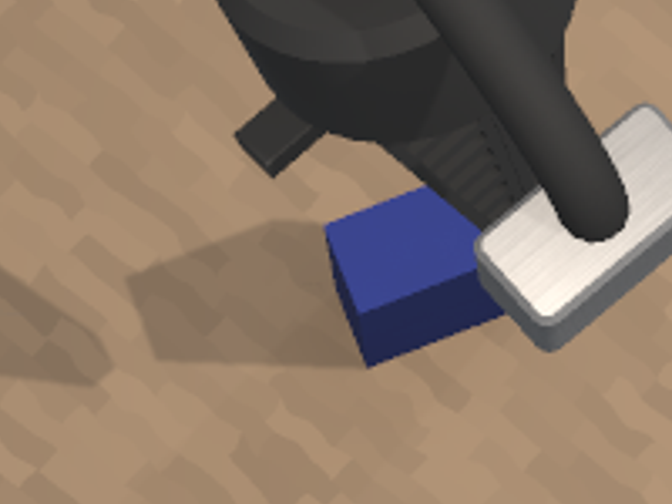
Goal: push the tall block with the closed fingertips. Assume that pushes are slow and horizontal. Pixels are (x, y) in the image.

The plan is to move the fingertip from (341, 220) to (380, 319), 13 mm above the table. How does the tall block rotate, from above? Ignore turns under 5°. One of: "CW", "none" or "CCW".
CCW
